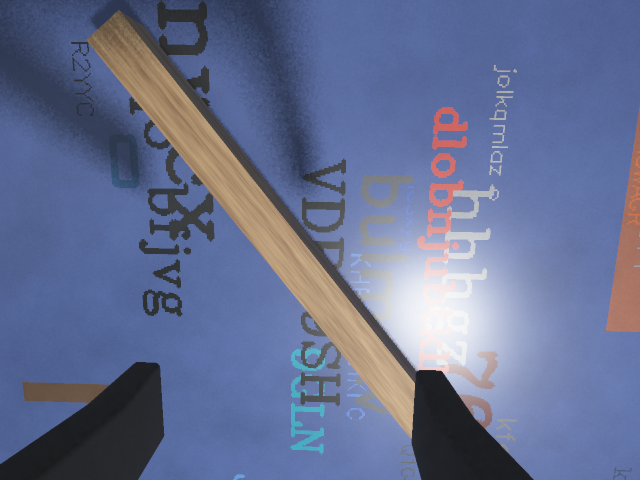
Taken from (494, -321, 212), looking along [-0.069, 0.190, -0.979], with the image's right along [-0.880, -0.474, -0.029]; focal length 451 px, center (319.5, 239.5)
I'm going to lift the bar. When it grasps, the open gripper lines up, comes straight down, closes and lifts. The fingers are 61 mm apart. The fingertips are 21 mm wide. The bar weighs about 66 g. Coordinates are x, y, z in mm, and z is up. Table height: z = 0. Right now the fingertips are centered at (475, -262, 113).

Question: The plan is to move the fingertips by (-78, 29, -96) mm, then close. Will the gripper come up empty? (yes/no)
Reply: no
